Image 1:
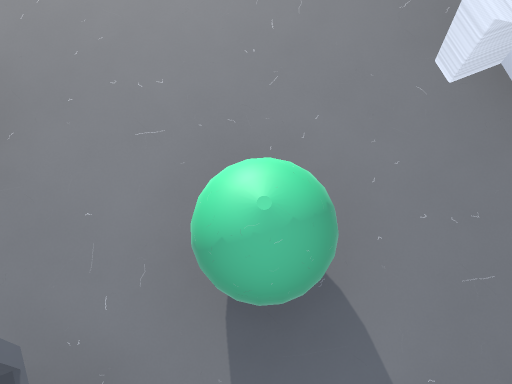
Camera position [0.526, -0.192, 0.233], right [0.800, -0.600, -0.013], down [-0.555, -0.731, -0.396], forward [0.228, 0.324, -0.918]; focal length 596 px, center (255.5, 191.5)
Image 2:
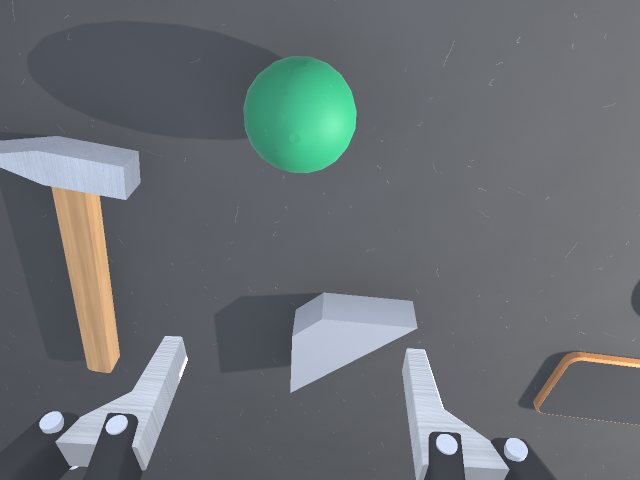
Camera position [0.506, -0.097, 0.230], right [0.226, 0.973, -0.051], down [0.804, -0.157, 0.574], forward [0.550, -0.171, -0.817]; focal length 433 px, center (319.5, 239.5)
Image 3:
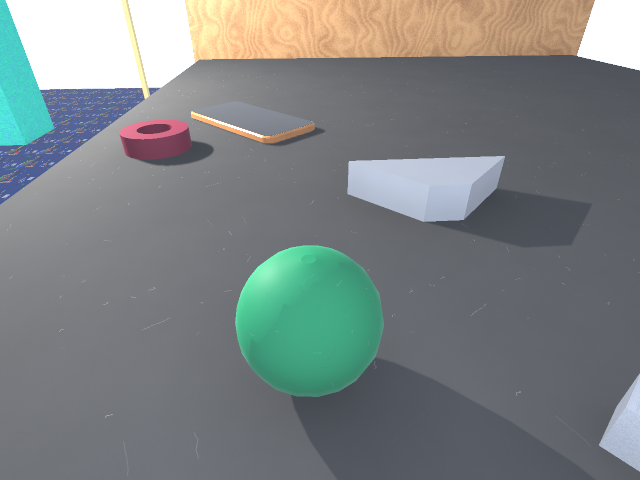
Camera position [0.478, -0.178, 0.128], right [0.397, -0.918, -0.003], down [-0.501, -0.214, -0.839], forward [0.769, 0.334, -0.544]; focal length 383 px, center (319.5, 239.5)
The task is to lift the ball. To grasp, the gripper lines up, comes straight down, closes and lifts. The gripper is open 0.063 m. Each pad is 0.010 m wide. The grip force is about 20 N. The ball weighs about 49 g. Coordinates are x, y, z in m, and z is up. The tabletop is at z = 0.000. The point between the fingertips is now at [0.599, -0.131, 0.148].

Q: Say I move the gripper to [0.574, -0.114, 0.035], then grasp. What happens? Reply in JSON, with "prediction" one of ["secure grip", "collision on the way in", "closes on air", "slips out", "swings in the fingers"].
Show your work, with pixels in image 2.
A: Open fingertips: [272, 119] and [408, 124]
Their height above the table: 0.035 m
Way in: a finger hits the ball at [267, 138].
Answer: {"prediction": "collision on the way in"}

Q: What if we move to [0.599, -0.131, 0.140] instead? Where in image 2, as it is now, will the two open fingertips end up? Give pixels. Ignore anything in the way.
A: [192, 329] and [401, 339]

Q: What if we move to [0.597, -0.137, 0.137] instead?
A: [176, 319] and [379, 329]

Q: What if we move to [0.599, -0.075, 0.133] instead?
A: [374, 288] and [592, 298]
